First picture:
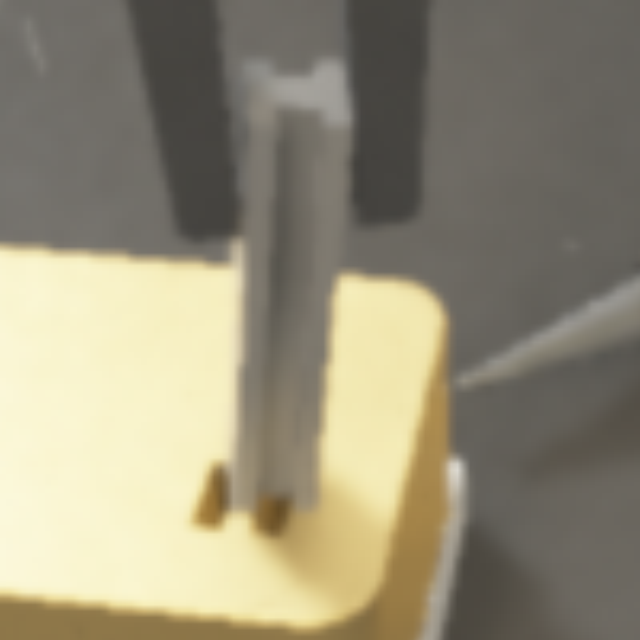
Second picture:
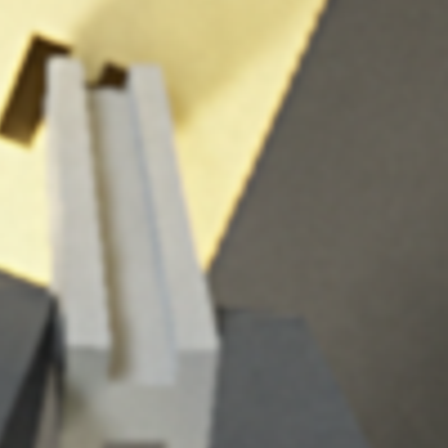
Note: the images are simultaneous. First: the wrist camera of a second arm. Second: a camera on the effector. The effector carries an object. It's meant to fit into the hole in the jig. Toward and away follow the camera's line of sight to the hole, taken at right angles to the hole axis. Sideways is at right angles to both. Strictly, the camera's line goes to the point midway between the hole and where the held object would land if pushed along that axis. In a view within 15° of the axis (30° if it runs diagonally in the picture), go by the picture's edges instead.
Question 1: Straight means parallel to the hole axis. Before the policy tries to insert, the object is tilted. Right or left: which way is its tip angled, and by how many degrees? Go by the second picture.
Left, 8 degrees
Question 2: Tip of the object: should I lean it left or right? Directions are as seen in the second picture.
Right.
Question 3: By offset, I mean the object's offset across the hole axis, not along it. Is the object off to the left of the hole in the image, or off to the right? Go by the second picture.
It's off to the right.
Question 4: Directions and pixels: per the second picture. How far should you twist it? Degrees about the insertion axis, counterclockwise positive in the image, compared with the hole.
-17
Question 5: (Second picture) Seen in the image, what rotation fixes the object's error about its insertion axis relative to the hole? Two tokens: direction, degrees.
clockwise 17
